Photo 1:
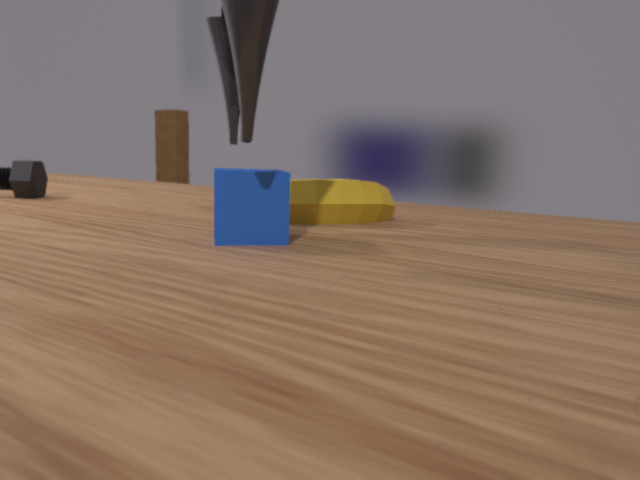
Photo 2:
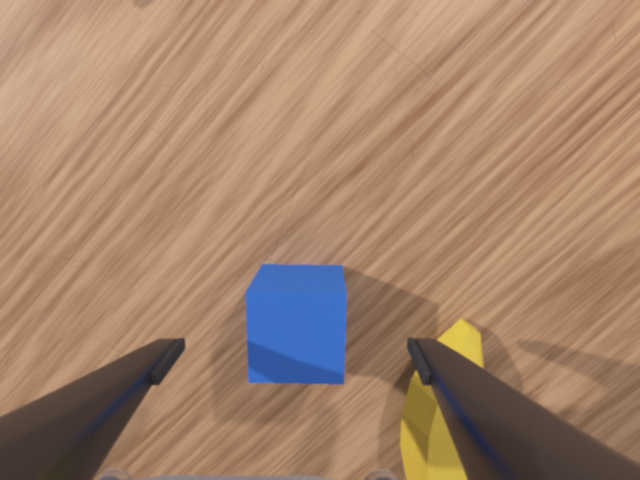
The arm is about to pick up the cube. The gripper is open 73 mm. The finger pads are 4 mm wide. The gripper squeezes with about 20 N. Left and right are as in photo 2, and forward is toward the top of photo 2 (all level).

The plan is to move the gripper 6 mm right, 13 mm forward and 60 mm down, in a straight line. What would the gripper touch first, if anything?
The table

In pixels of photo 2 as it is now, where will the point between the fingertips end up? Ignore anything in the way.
(317, 257)

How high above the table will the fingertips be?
-10 mm
